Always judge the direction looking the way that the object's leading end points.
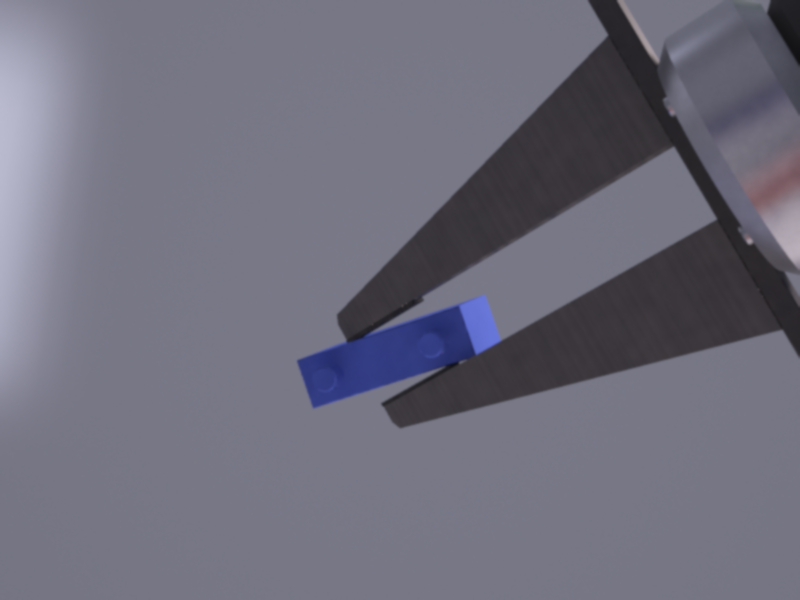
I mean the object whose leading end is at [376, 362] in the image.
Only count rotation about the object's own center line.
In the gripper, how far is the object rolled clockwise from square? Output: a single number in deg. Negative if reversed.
-11
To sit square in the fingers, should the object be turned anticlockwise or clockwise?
Clockwise
